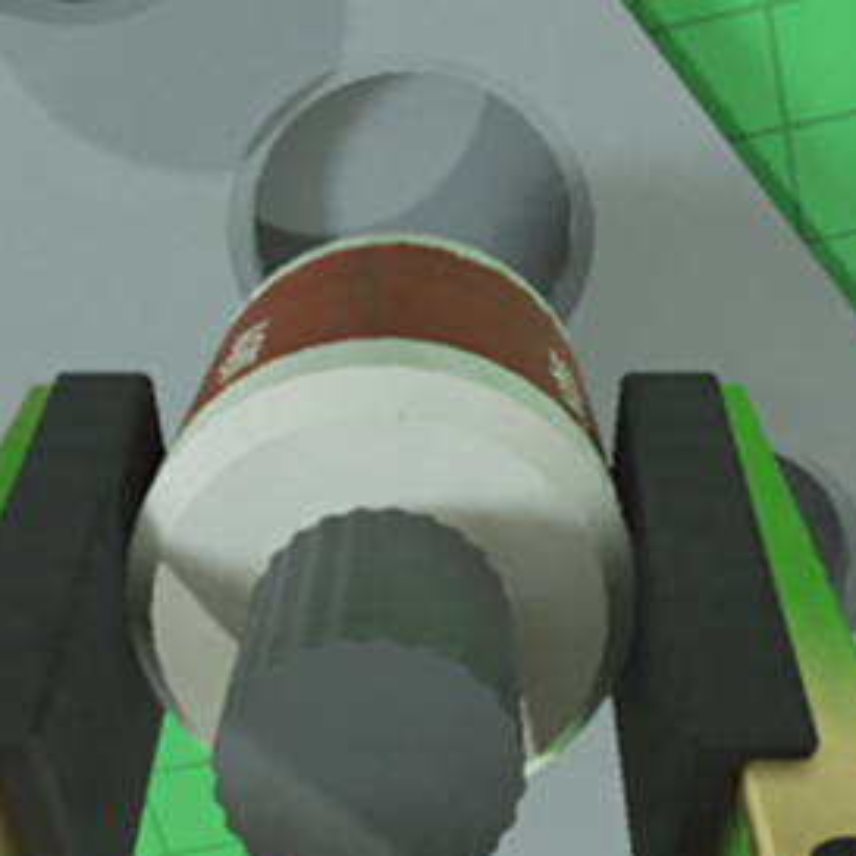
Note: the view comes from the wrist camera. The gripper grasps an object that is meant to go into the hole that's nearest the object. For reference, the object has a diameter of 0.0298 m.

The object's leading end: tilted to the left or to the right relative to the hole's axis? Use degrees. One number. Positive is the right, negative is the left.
-1
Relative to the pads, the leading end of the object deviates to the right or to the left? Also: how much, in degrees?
left, 1 degree
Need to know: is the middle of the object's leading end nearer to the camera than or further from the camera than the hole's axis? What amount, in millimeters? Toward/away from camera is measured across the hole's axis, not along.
further, 7.1 mm
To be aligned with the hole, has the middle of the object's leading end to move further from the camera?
no
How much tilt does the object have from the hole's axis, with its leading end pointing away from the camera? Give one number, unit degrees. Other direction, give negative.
2
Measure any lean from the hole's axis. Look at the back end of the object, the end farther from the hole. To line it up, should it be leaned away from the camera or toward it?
Away
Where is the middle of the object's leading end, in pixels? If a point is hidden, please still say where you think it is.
(397, 401)
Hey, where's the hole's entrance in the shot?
(410, 238)
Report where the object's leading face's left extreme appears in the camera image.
(239, 384)
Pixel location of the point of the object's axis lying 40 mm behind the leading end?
(371, 740)
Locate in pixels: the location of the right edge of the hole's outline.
(573, 257)
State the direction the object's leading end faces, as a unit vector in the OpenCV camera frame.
[-0.01, -0.27, 0.96]
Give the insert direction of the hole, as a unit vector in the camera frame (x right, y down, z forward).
[0.01, -0.30, 0.95]
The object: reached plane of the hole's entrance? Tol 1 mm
no
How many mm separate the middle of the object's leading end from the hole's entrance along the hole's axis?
21.1 mm
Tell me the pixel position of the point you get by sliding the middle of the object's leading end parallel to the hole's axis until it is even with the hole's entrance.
(408, 307)
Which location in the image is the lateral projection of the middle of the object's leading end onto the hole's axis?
(399, 320)
